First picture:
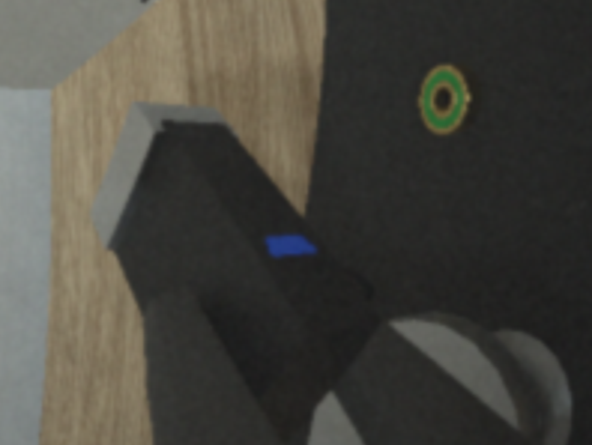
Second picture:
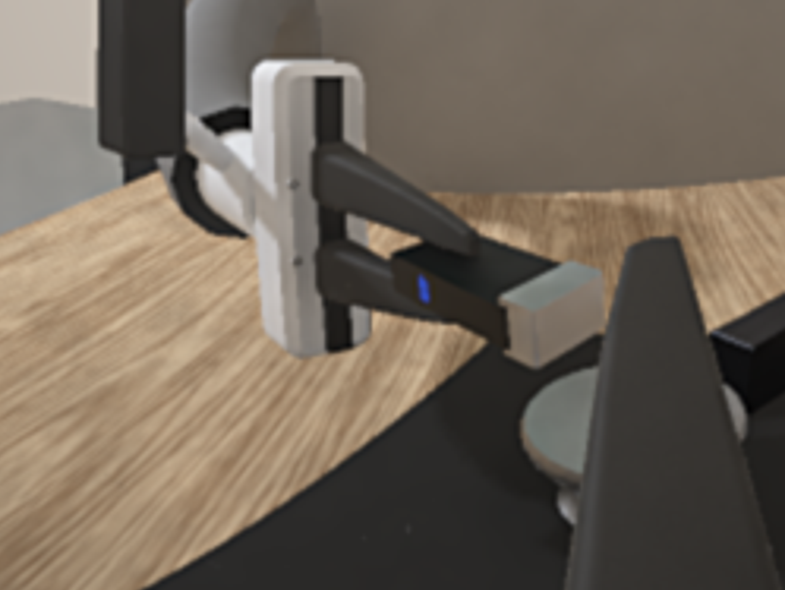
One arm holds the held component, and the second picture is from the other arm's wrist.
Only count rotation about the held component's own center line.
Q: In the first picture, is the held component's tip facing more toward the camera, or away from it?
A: away

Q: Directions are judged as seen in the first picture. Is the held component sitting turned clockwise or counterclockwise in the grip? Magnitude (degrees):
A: clockwise, 8°
